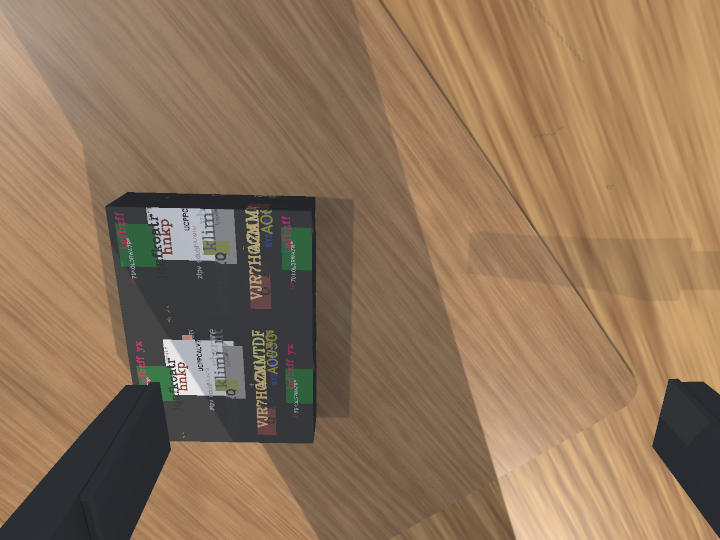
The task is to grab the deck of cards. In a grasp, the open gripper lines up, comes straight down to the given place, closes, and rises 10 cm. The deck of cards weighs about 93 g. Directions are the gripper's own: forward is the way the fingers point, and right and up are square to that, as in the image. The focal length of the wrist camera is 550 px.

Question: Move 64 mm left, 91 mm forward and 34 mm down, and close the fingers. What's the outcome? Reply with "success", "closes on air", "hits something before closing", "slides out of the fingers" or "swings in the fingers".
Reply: success

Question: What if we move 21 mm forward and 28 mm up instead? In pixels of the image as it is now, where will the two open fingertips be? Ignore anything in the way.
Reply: (181, 235) and (633, 232)

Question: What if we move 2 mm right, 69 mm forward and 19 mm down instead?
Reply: (252, 326) and (542, 325)
